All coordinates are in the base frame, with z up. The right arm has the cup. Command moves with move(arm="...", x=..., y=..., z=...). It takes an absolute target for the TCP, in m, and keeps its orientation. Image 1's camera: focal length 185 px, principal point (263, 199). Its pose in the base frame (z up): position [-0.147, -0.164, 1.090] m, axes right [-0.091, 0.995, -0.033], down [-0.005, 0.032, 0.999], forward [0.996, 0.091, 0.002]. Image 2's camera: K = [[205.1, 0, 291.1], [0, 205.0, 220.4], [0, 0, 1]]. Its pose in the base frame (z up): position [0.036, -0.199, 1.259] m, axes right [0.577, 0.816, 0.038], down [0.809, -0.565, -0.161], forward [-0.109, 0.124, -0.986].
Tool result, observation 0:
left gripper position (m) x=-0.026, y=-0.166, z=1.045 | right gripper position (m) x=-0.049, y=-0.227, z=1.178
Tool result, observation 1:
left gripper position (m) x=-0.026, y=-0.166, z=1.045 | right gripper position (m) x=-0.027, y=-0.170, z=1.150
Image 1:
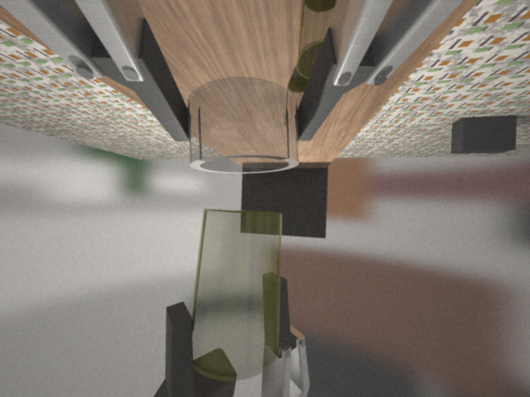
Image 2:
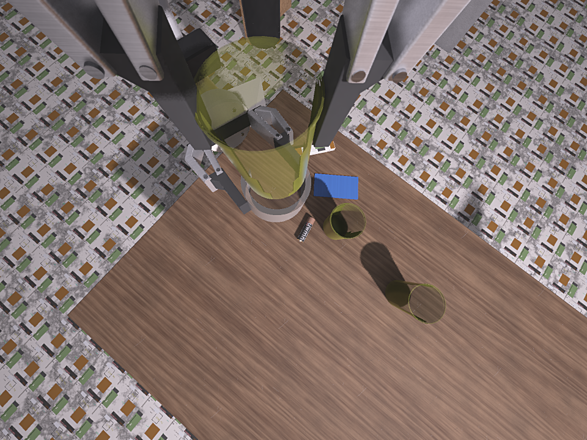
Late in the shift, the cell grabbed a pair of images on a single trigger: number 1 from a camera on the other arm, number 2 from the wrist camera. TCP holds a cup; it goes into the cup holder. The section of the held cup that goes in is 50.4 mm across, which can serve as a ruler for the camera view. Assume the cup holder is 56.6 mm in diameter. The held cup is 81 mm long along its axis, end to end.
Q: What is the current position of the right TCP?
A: x=-0.027, y=-0.170, z=1.150

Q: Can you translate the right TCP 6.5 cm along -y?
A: move(arm="right", x=-0.027, y=-0.235, z=1.150)
